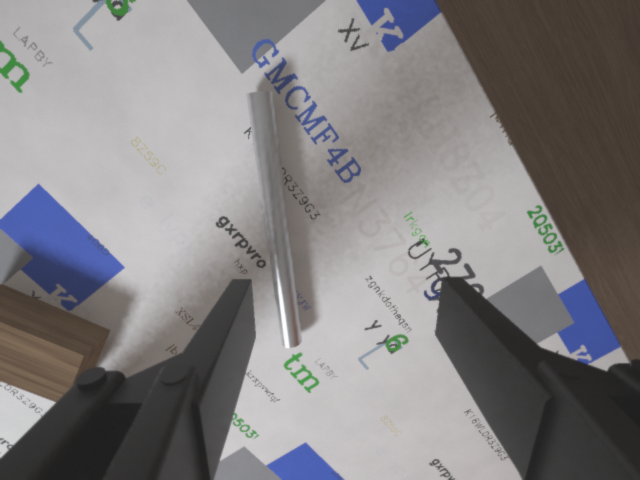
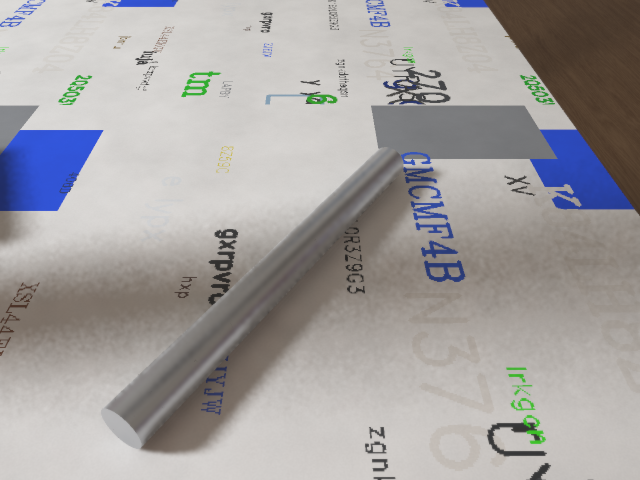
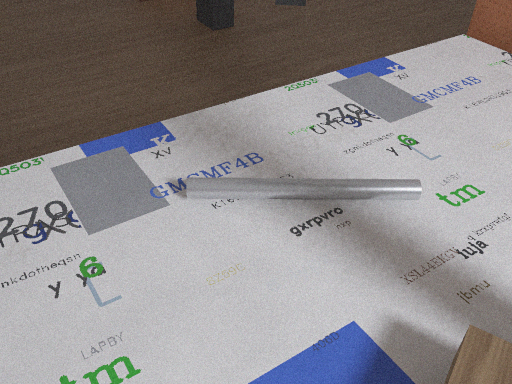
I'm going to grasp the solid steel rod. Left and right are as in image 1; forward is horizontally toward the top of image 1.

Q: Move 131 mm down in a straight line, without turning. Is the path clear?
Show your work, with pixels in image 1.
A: Path of the gripper's tip: (346, 308) to (329, 214)
Height above the table: 176 mm to 45 mm
Nothing is in the way.
Answer: Yes
